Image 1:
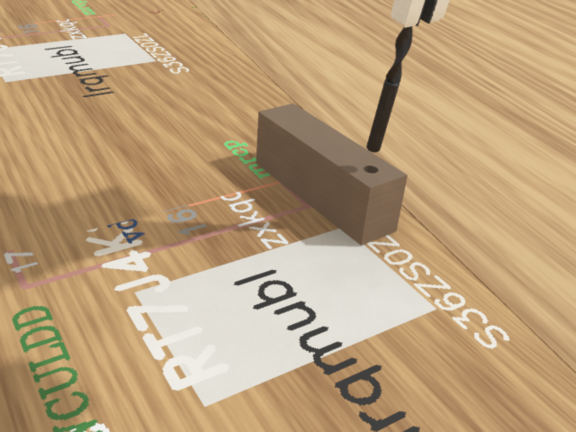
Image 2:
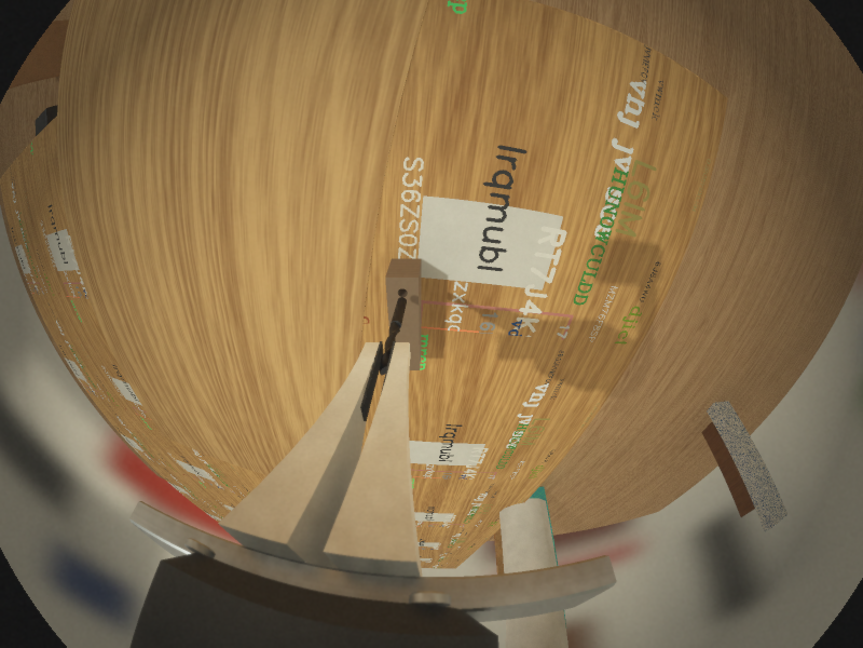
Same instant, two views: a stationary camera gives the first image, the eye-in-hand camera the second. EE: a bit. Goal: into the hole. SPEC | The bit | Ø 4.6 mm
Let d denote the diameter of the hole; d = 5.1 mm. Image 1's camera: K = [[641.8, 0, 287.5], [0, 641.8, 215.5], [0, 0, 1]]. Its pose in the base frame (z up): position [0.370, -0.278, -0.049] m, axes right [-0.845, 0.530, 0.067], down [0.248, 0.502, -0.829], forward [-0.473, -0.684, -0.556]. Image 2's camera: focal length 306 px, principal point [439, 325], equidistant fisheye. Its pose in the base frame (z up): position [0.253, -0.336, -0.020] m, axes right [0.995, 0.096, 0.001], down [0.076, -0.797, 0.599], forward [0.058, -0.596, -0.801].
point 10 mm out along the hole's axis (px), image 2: [400, 303]
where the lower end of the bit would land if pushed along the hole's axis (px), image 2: [403, 292]
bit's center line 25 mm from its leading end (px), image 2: [395, 326]

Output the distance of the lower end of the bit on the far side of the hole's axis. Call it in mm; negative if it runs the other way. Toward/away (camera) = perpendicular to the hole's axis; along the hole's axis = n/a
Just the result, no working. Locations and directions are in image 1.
-0.4

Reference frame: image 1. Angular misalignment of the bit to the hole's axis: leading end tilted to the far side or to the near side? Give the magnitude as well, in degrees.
5 degrees to the far side

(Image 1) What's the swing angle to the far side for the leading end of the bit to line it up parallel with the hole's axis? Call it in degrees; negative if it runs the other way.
-5
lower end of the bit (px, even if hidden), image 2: [402, 301]
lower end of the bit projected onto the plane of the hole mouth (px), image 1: [369, 169]
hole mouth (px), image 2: [402, 293]
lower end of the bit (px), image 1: [372, 149]
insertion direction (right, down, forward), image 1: [-0.07, 0.83, 0.56]

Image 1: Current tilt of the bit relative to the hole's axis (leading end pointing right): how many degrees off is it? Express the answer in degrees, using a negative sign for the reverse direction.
-6
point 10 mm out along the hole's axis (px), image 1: [375, 142]
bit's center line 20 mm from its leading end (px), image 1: [388, 95]
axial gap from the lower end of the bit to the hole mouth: 7.7 mm
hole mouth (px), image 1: [370, 169]

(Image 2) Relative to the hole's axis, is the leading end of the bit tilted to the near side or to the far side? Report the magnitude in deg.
8 degrees to the far side

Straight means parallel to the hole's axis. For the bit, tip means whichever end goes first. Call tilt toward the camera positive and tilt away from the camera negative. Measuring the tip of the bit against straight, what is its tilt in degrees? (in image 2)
-8°
